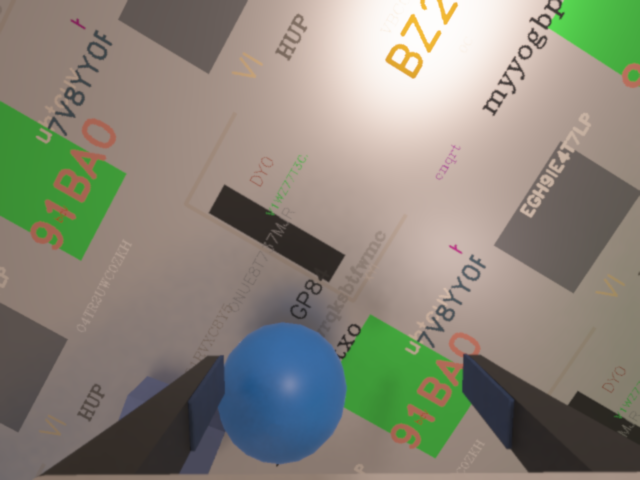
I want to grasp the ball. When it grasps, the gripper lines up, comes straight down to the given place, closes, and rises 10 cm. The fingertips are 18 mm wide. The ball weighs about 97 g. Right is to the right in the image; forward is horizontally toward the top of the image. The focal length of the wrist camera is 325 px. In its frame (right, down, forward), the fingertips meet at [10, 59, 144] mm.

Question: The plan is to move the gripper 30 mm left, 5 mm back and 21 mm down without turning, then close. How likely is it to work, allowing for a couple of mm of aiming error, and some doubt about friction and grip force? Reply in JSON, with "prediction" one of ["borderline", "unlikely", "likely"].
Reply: {"prediction": "borderline"}

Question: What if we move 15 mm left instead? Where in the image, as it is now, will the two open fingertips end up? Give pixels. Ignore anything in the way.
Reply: [190, 373] and [427, 372]

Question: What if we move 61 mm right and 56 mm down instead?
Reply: [350, 327] and [521, 326]
